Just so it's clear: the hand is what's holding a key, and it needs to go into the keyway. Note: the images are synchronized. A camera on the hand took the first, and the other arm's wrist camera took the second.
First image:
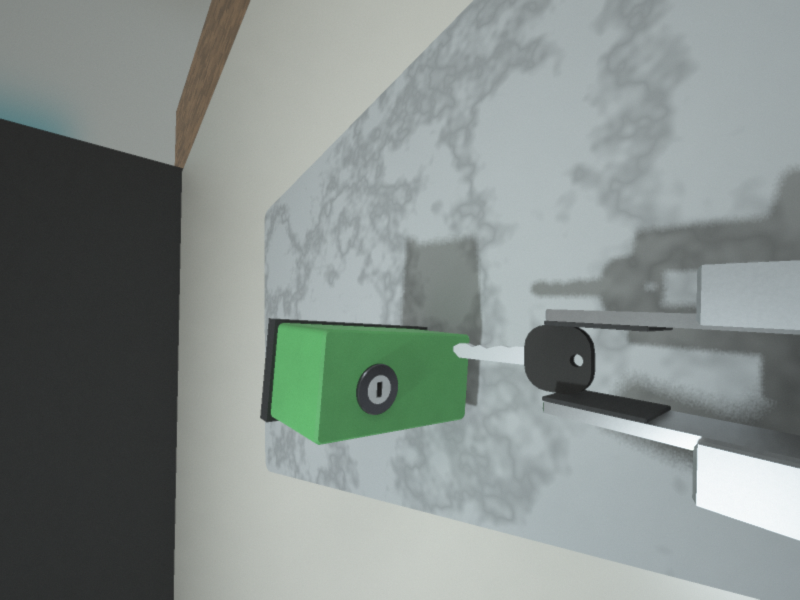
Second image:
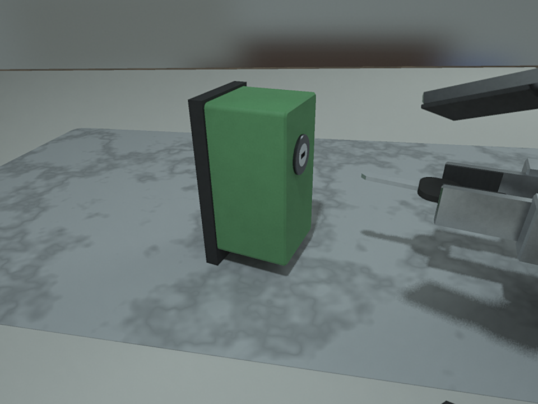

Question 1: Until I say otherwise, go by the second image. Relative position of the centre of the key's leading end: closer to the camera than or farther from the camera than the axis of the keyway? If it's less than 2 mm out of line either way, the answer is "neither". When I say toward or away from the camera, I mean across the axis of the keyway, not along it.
farther

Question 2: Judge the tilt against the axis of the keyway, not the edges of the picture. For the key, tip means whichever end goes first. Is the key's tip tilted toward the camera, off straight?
Yes.

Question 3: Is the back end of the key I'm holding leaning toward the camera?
No.

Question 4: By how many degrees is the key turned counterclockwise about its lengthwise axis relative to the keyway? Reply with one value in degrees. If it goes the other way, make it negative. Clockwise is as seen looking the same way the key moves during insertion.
3

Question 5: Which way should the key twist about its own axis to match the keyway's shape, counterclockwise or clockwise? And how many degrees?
3 degrees clockwise

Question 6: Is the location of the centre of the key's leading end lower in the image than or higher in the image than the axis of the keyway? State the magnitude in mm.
5.8 mm lower

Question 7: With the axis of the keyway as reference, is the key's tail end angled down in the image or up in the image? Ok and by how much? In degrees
3 degrees down

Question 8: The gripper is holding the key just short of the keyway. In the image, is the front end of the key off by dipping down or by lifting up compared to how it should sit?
up
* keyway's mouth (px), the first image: (379,389)
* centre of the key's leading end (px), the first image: (455,348)
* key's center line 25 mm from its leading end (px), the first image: (511,354)
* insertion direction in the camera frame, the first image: [-0.65, -0.01, 0.76]
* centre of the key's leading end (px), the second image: (361,174)
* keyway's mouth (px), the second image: (303,154)
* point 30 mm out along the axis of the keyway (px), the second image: (359,163)
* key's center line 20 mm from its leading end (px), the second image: (397,181)
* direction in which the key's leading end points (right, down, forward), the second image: [-0.92, -0.22, 0.31]
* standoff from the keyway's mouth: 28.1 mm
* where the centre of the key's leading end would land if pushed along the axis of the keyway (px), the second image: (314,167)
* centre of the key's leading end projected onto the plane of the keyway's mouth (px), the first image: (409,342)

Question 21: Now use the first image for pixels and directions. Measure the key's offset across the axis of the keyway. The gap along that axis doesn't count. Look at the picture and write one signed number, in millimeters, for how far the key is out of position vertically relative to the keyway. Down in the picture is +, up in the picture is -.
-23.2 mm

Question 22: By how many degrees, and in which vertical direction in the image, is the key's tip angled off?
3° down

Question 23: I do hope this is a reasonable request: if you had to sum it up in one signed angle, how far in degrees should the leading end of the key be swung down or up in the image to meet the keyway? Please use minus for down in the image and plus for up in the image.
+3°
